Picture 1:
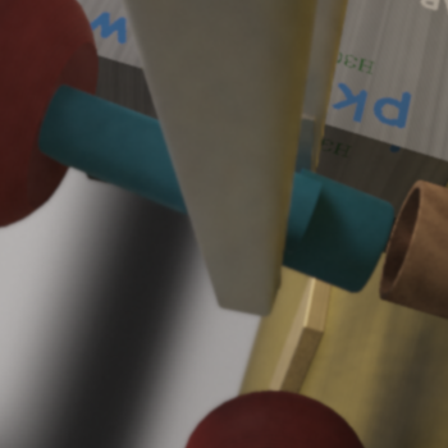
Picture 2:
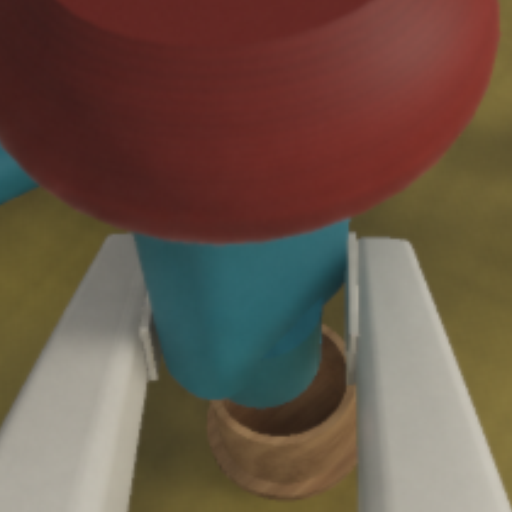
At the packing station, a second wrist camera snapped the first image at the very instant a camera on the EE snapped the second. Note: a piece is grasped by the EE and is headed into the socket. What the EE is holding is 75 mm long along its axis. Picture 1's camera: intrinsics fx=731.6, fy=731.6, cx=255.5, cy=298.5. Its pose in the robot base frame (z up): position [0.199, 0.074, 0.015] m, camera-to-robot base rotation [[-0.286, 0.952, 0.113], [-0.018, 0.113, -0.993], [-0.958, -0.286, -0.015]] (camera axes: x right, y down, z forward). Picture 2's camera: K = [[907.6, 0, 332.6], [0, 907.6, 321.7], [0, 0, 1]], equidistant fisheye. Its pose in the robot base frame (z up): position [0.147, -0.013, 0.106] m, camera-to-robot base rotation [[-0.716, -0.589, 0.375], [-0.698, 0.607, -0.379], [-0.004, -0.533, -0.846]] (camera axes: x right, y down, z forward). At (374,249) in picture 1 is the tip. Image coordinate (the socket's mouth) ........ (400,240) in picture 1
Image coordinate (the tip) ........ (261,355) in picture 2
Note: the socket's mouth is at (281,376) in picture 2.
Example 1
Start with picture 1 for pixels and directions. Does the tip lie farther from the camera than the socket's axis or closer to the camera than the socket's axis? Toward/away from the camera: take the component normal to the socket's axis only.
closer
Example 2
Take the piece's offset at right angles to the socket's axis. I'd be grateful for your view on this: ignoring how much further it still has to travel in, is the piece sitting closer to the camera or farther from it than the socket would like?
closer
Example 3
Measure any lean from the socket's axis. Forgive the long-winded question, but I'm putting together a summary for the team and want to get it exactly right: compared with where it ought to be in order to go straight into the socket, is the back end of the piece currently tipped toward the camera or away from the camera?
Toward
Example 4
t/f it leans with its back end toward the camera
true
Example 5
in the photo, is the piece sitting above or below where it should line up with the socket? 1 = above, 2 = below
2
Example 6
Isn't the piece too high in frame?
No
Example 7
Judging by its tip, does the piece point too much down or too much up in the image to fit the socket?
down
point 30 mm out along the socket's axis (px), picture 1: (232,190)
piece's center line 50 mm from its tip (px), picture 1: (97,140)
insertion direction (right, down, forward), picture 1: [0.96, 0.29, 0.02]
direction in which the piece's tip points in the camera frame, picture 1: [0.93, 0.36, 0.06]
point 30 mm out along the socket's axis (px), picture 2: (268,251)
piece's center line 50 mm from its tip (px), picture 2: (241,124)
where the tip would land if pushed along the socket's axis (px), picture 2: (263,369)
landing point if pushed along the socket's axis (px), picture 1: (396,256)
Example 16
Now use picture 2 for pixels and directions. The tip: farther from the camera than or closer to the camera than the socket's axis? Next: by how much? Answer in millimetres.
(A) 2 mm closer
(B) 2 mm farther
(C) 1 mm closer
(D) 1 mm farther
B
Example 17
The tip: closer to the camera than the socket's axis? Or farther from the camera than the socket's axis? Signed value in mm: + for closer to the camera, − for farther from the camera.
-2
